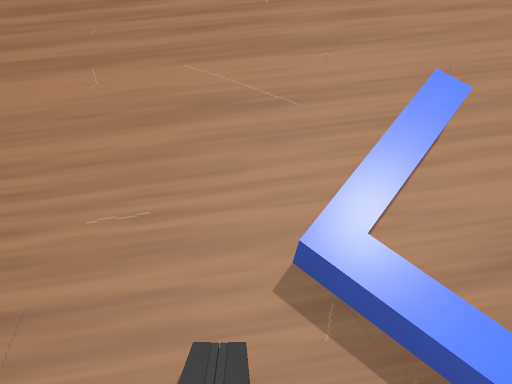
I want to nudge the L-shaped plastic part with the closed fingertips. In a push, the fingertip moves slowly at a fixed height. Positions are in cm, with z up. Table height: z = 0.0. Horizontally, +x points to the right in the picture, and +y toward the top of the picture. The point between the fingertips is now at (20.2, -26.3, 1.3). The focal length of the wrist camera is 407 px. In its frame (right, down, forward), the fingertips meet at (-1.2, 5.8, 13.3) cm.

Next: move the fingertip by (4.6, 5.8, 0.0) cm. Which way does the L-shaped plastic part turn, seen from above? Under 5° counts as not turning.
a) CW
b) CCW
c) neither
a

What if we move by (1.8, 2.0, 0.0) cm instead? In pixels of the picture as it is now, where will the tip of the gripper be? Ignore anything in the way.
(273, 304)
